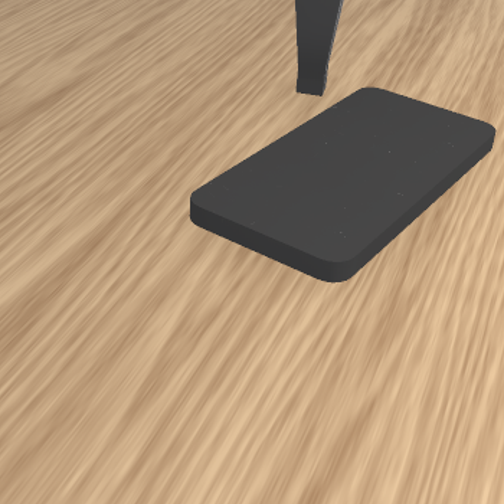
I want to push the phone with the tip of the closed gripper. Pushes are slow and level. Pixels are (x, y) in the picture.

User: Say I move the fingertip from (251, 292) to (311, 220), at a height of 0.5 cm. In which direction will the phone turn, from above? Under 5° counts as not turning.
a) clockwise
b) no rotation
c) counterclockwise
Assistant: b
